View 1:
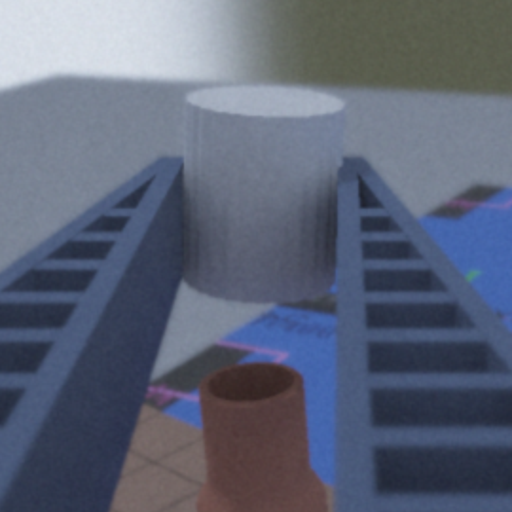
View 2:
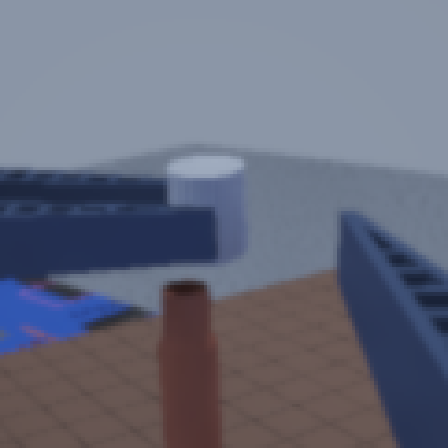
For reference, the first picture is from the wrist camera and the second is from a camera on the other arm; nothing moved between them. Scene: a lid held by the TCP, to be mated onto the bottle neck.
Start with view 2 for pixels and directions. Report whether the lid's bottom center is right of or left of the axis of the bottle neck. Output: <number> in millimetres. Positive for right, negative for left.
7.8
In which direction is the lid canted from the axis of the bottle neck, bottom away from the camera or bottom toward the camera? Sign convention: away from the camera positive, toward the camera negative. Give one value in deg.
7
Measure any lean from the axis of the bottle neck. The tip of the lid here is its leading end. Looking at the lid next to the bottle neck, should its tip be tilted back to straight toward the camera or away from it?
Its tip should be tilted back toward the camera.
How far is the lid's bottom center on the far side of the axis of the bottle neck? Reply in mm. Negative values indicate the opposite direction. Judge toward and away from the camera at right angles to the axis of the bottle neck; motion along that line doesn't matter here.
-3.5
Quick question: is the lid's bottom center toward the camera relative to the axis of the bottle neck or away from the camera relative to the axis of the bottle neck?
Toward
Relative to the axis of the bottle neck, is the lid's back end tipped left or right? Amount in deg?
Left, 1°
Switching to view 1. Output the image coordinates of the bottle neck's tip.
[250, 382]
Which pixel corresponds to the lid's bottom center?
[258, 277]
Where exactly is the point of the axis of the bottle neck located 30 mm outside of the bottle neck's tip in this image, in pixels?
[231, 167]
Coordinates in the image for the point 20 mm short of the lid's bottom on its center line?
[264, 136]
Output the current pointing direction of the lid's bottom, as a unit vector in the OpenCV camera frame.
[-0.06, 0.96, 0.29]
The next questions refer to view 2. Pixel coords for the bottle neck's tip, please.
[185, 287]
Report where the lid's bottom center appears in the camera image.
[210, 250]
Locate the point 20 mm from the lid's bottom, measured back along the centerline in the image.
[206, 183]
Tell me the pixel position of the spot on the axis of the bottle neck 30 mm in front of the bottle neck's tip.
[179, 186]
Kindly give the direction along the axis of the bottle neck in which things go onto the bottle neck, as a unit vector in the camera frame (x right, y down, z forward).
[0.04, 0.96, 0.29]
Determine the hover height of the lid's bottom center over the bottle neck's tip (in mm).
11.9 mm
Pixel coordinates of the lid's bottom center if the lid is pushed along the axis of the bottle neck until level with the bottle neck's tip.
[212, 289]
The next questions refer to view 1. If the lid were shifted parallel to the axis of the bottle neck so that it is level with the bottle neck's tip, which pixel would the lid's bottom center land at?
[265, 356]
